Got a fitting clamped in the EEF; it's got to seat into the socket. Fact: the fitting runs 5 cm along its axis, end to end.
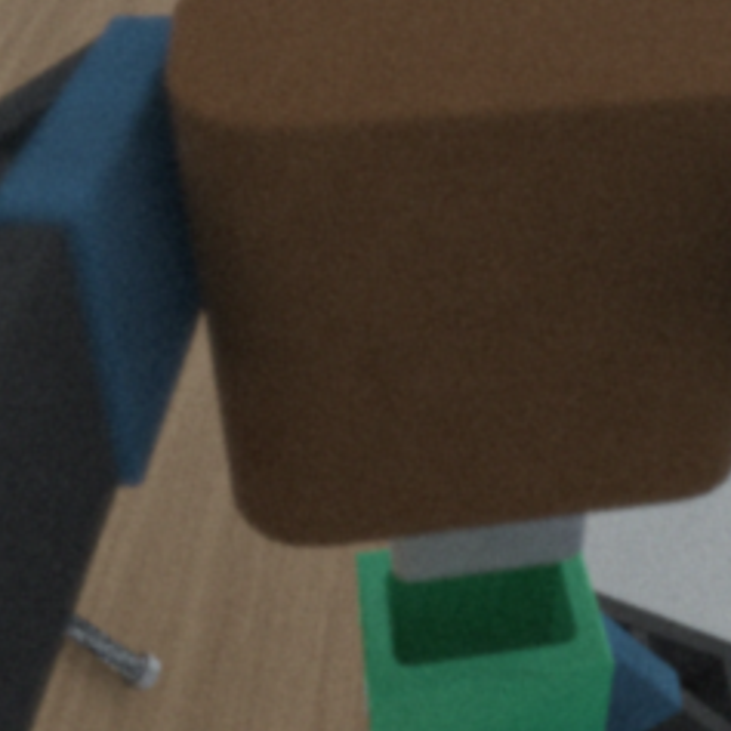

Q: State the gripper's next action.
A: It's lined up and straight, so slide it straight in.
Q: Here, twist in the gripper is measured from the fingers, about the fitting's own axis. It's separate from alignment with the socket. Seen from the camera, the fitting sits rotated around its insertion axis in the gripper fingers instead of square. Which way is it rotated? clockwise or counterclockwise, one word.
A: counterclockwise
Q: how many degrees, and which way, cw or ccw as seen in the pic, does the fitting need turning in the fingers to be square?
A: 11° cw
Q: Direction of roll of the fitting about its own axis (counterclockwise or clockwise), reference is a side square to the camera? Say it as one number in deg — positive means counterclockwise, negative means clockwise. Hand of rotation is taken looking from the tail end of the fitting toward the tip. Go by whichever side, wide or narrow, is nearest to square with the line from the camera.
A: 11
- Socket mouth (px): x=479, y=604
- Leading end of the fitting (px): x=481, y=525
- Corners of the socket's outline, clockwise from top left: x=382, y=569, x=556, y=545, x=580, y=641, x=394, y=669
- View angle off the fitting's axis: 37°
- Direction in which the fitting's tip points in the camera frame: [-0.02, 0.82, 0.58]
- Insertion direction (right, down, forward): [-0.02, 0.82, 0.58]
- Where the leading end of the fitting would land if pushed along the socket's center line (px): x=478, y=602
